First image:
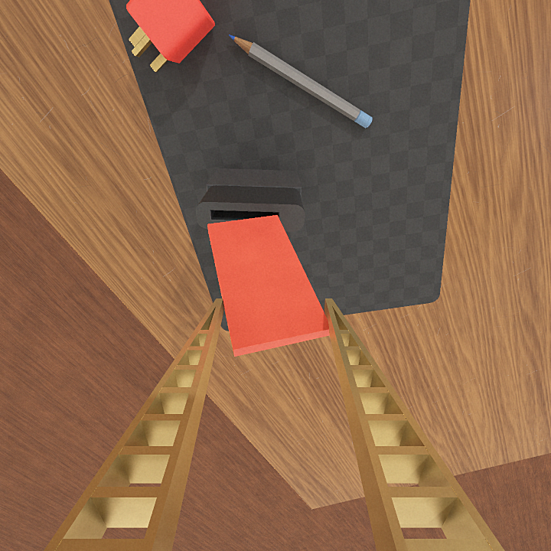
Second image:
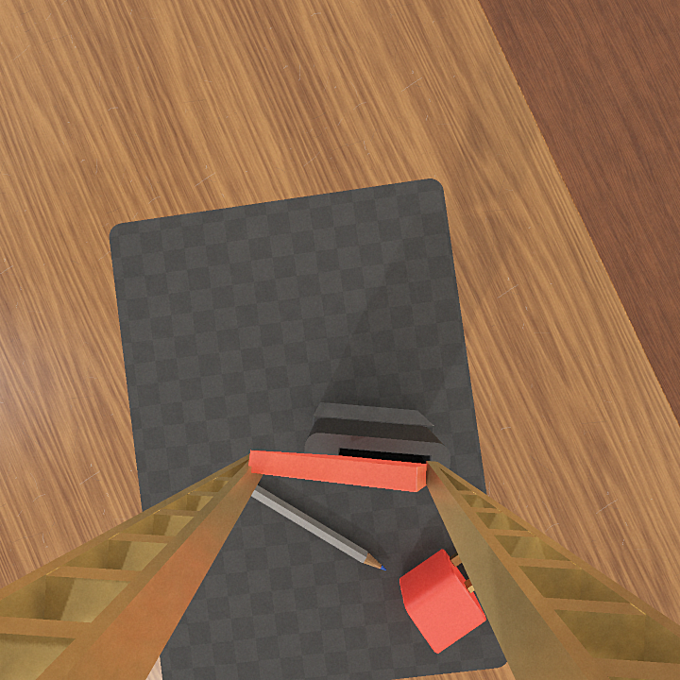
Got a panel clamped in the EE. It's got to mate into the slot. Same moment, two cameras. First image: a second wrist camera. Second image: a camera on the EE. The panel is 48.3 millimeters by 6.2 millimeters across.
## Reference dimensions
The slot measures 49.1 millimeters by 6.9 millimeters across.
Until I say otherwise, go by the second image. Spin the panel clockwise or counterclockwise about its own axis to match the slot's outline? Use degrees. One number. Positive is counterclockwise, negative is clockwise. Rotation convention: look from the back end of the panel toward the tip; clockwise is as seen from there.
-1.8

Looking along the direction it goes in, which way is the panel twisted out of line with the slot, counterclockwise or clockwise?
It's twisted 1.8° counterclockwise out of line.

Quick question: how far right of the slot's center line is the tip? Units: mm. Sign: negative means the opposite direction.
0.0

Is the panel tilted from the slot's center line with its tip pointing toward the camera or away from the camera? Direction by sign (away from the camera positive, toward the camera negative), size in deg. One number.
20.0
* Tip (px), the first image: (243, 223)
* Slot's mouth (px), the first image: (244, 216)
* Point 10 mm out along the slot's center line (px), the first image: (243, 221)
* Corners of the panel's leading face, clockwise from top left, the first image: (207, 223), (277, 214), (276, 222), (208, 231)
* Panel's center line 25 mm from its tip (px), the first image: (251, 246)
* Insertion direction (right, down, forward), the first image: [0.00, -0.51, 0.86]
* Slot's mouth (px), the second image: (384, 458)
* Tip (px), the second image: (386, 466)
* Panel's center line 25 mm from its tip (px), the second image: (377, 467)
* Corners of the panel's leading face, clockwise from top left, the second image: (341, 455), (436, 464), (436, 478), (340, 468)
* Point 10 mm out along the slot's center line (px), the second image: (386, 464)
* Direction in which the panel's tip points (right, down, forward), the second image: [0.28, 0.29, 0.91]
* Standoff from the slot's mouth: 13.6 mm
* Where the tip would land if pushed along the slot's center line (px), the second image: (384, 458)
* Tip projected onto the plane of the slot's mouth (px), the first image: (244, 216)
